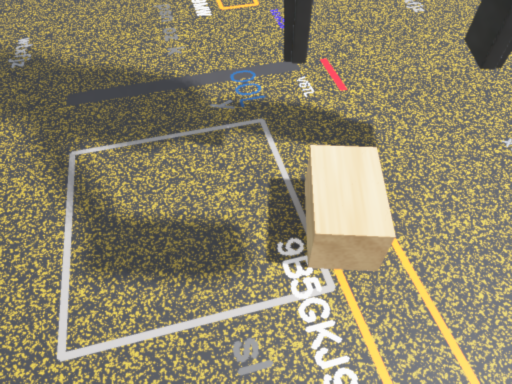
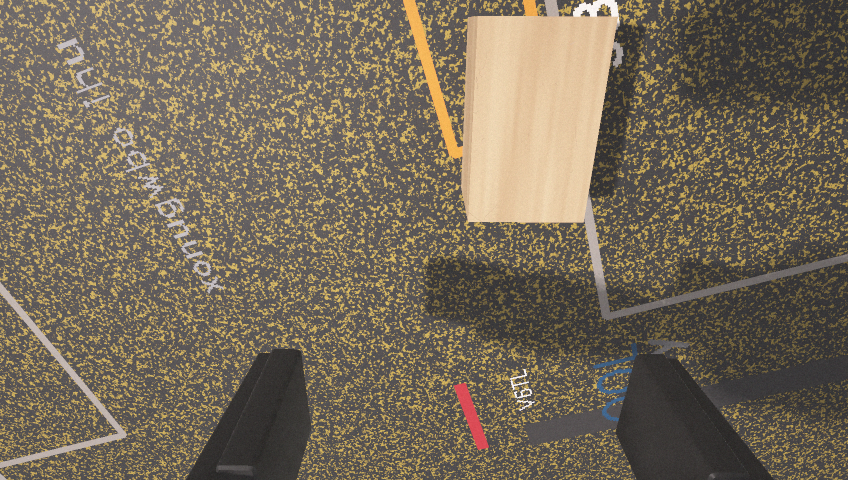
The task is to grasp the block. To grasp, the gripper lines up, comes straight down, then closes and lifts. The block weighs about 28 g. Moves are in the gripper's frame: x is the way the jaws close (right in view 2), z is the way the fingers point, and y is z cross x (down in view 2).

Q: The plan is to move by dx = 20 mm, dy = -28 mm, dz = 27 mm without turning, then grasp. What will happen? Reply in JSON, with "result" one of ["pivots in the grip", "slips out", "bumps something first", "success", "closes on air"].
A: {"result": "closes on air"}

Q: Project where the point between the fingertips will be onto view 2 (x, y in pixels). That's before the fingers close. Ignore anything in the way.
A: (539, 239)

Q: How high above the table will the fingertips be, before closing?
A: 34 mm
